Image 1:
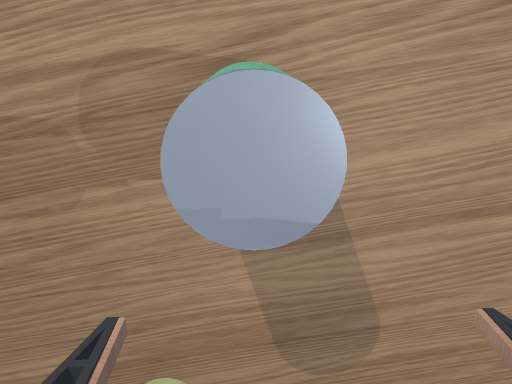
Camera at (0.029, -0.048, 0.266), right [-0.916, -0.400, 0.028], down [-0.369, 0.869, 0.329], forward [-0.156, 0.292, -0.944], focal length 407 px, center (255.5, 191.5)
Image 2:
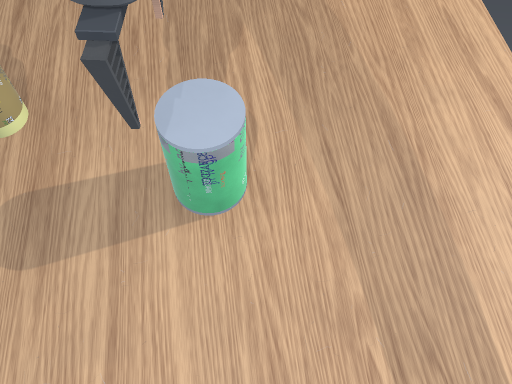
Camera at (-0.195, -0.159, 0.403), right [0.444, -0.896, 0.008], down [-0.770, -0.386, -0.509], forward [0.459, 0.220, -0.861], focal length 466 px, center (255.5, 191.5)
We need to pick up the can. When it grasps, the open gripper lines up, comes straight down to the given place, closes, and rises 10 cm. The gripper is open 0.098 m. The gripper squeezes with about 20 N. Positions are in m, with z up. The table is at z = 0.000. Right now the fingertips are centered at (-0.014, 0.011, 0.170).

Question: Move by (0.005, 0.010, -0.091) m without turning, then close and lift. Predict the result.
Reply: It slips out as the fingers close.

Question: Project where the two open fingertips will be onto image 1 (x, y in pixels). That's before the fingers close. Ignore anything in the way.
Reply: (161, 220) and (358, 216)

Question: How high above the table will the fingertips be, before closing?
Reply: 0.078 m

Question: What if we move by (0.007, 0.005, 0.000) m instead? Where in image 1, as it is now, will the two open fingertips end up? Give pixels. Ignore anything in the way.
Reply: (95, 331) and (441, 322)

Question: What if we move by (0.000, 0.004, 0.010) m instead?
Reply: (111, 361) and (485, 351)

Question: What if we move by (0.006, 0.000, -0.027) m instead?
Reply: (132, 269) and (419, 263)

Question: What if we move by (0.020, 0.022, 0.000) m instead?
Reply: (36, 361) and (375, 352)
